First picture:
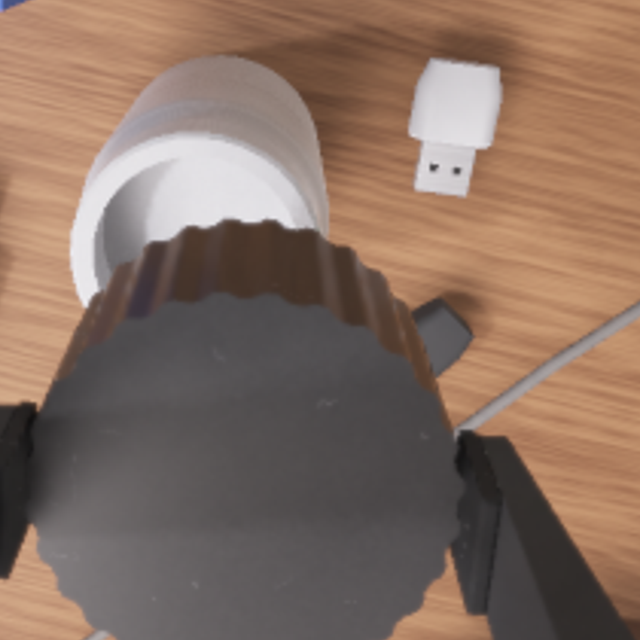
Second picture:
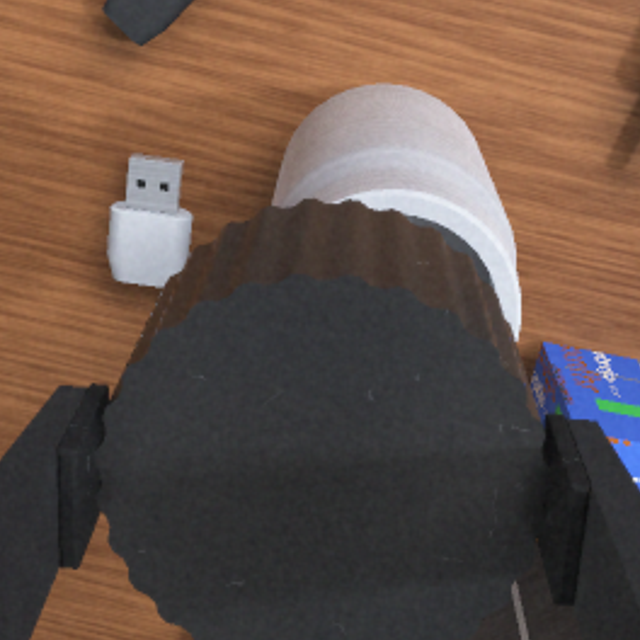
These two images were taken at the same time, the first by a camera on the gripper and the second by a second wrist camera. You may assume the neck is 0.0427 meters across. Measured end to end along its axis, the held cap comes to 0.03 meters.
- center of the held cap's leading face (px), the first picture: (246, 392)
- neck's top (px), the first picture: (195, 259)
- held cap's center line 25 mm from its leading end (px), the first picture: (241, 479)
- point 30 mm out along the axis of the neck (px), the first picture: (181, 319)
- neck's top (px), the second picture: (390, 316)
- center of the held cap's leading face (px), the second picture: (327, 380)
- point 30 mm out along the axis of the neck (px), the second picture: (396, 392)
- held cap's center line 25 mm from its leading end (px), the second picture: (321, 468)
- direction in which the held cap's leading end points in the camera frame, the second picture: [0.08, -0.32, 0.94]
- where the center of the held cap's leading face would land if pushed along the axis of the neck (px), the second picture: (333, 277)
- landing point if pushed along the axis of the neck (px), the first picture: (252, 296)

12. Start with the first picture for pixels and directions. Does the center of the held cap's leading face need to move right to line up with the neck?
no

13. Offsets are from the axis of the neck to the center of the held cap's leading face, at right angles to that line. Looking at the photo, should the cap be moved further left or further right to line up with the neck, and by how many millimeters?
Further left, 10.3 mm

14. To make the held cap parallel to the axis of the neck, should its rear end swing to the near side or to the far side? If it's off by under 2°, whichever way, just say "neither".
neither

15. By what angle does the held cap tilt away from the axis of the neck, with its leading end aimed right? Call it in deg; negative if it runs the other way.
0

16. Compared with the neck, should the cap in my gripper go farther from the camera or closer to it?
It should go closer to the camera.

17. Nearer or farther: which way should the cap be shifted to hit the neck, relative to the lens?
Nearer
